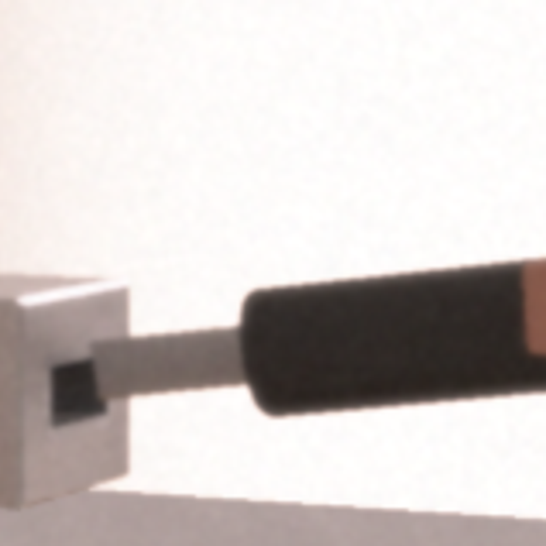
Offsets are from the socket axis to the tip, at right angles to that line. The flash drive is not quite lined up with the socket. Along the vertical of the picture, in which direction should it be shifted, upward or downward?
Downward
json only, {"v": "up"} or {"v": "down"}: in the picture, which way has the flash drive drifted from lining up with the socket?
{"v": "up"}
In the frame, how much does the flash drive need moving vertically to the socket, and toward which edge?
2.0 mm, toward the bottom edge
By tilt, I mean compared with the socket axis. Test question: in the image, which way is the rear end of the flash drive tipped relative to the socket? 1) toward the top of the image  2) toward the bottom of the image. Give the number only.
1
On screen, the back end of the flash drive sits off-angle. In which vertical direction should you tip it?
Down
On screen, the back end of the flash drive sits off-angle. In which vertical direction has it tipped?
Up
